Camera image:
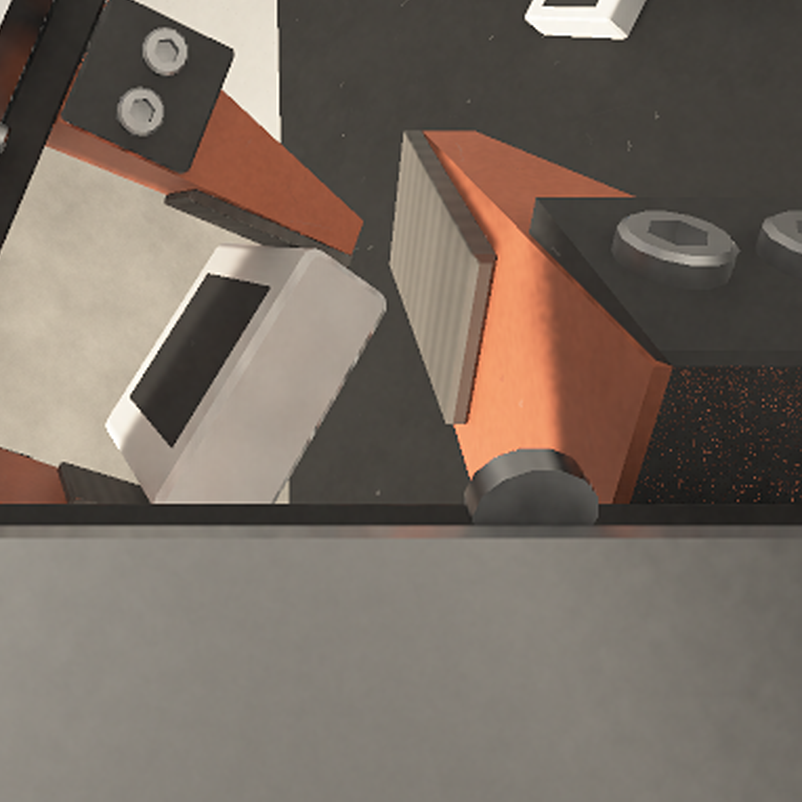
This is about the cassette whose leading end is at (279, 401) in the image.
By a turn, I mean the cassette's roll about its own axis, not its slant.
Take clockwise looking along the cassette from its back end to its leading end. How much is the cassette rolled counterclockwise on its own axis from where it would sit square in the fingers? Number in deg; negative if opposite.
12

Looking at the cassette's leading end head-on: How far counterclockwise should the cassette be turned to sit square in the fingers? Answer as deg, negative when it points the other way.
12

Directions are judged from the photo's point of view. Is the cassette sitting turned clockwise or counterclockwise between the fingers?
clockwise

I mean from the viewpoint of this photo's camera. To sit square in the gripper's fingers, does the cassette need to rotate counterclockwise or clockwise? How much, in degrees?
counterclockwise, 12°
